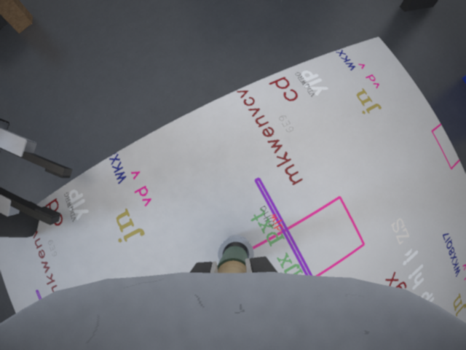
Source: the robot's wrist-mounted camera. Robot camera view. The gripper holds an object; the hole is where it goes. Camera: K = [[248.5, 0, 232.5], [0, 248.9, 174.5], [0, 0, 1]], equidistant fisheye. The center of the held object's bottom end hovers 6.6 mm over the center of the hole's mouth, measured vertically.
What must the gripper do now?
It's lined up and straight, so guide it straight in.

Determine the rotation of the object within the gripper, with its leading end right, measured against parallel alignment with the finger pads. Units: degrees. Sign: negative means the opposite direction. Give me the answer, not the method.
0

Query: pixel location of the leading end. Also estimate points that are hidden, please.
(235, 256)

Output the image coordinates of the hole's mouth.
(235, 254)

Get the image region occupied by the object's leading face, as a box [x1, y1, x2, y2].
[225, 246, 245, 266]

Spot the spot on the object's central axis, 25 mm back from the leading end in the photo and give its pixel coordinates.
(234, 260)

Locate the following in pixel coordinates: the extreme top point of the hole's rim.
(235, 241)

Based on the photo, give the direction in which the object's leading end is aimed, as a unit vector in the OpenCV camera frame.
[0.02, 0.21, 0.98]

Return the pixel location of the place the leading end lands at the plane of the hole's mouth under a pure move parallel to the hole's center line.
(235, 255)

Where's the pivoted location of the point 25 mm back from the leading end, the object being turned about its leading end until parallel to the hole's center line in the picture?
(234, 260)
